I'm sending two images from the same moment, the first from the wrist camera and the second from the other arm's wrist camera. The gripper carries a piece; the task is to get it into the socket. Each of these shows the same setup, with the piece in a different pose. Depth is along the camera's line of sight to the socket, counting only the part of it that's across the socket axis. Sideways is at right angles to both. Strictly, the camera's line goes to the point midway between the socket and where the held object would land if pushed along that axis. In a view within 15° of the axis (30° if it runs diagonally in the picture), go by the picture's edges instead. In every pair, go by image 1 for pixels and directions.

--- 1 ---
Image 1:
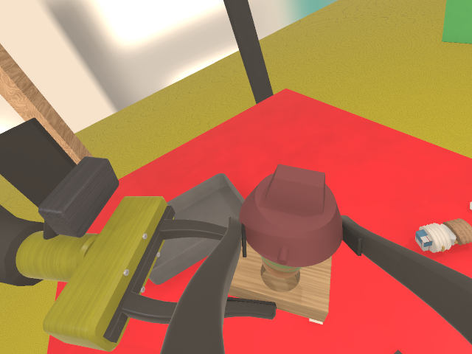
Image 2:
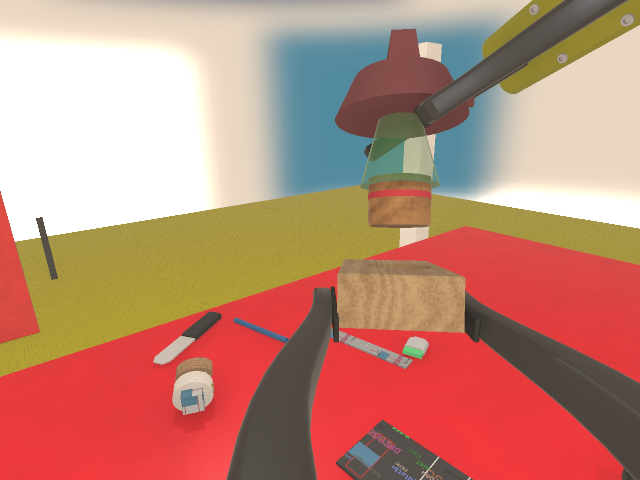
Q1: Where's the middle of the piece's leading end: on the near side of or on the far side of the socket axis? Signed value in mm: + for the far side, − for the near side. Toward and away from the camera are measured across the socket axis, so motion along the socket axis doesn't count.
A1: 0.4
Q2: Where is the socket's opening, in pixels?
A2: (280, 272)
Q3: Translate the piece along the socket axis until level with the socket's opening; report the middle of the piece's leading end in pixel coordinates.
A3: (279, 271)

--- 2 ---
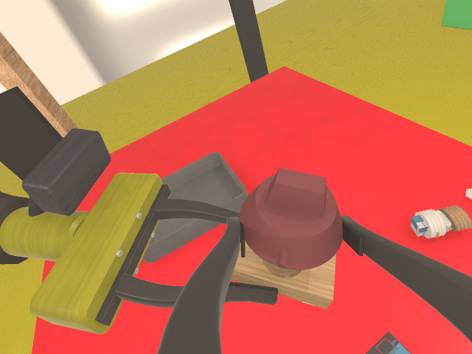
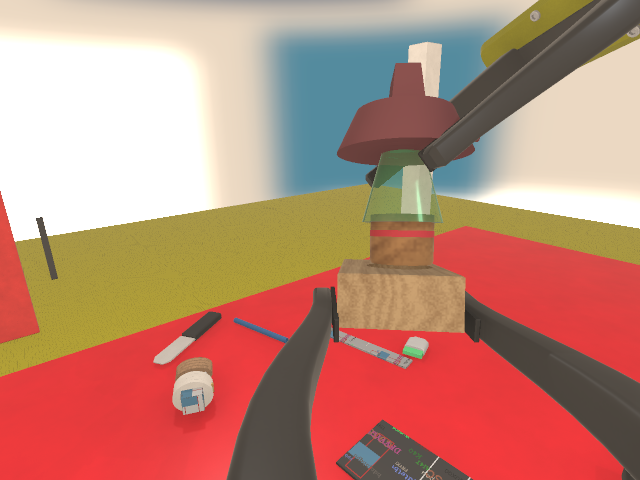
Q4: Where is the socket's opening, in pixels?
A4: (283, 257)
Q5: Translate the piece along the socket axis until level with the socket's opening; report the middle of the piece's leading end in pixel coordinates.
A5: (280, 257)

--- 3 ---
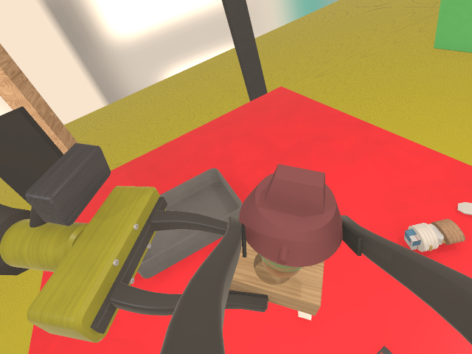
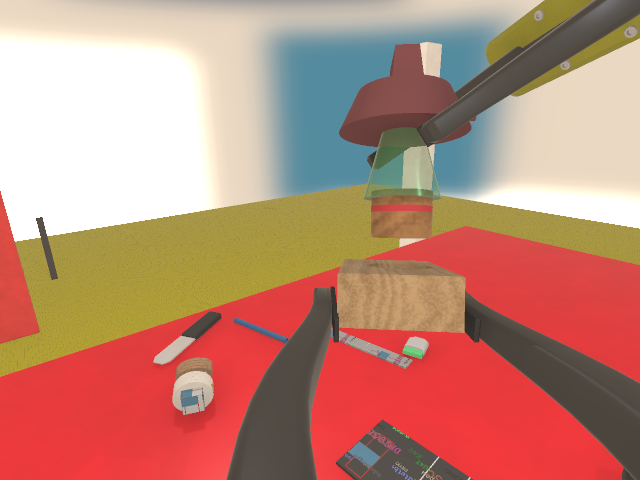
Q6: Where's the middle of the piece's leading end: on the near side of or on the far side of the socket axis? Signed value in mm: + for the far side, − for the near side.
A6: -1.1
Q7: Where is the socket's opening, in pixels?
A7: (273, 265)
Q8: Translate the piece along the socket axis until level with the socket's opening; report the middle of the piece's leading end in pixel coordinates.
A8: (279, 268)

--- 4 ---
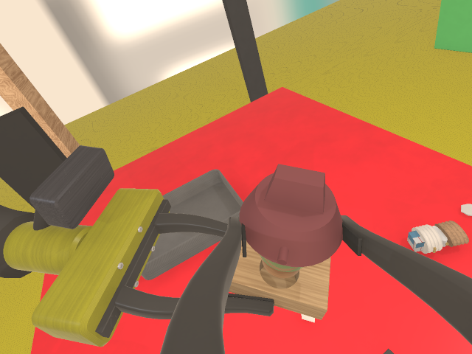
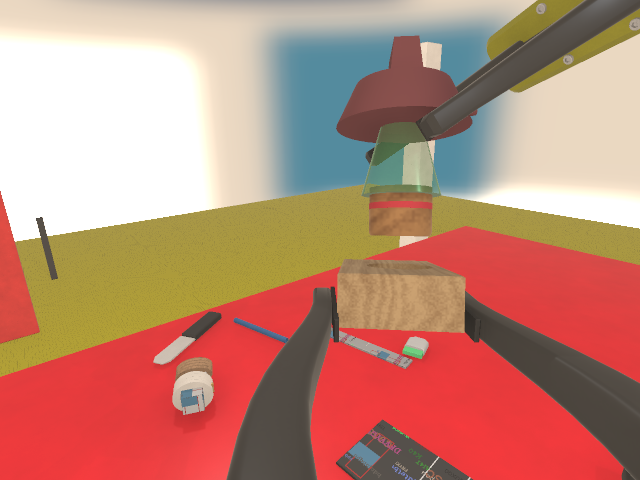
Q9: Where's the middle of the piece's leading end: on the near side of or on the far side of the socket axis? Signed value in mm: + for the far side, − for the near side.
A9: 0.0
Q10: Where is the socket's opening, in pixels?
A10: (279, 269)
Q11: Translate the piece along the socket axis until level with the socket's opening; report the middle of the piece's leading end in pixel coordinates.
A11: (279, 269)

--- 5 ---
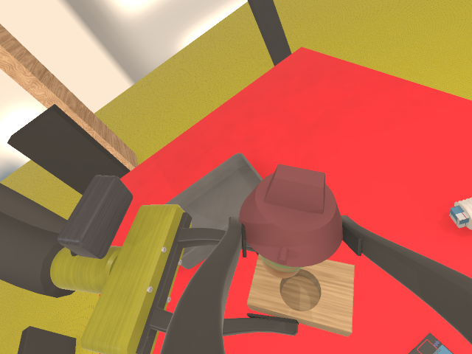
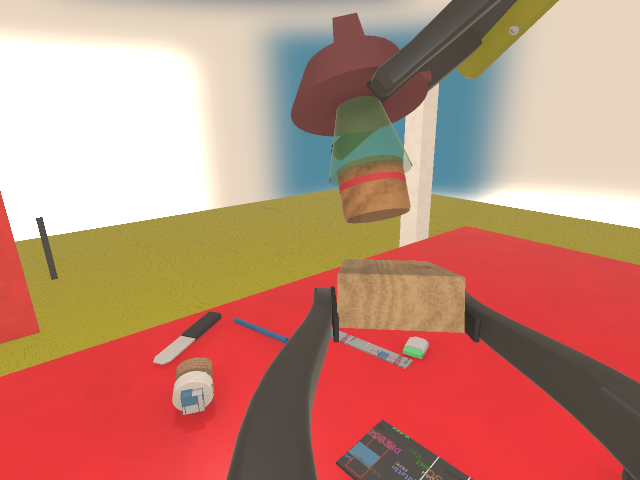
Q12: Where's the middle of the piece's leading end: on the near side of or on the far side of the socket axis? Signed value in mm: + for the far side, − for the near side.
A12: 13.2
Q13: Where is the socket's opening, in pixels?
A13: (300, 289)
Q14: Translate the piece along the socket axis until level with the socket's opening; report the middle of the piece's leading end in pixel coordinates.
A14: (282, 269)
